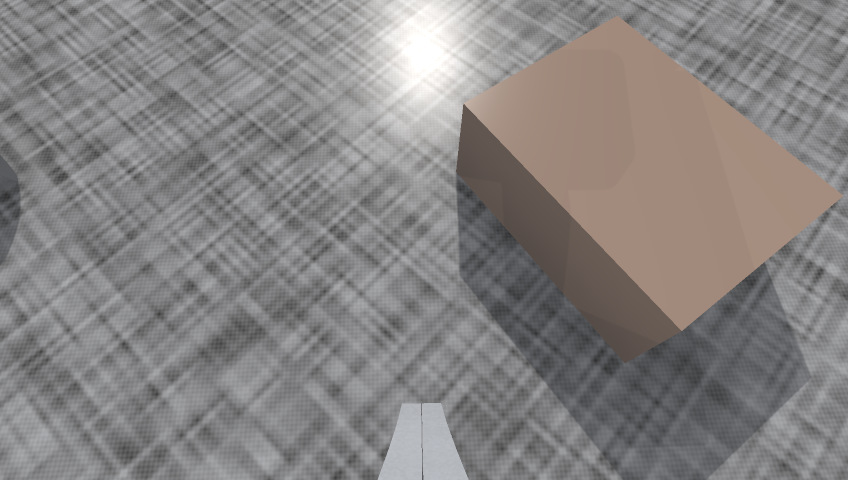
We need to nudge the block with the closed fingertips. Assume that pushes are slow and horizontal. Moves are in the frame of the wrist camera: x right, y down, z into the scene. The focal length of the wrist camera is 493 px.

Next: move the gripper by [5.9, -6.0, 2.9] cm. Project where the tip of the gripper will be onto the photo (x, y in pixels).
[621, 180]

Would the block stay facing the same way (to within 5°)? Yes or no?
Yes
